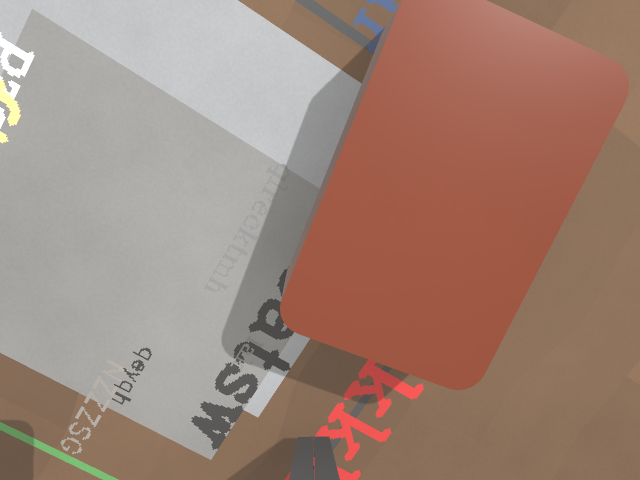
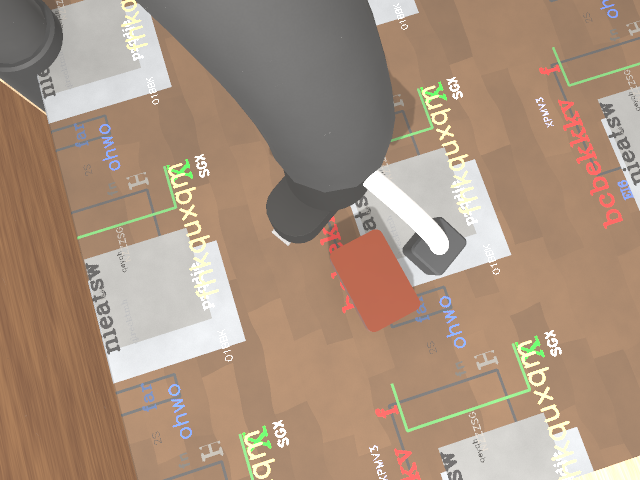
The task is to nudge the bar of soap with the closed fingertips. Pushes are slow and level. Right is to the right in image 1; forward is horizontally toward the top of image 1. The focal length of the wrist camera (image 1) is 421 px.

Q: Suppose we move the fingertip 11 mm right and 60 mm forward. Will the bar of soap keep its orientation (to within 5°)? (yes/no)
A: no

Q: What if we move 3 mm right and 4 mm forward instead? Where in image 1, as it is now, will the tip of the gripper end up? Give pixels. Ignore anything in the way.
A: [323, 449]

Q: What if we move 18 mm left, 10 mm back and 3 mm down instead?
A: [259, 479]
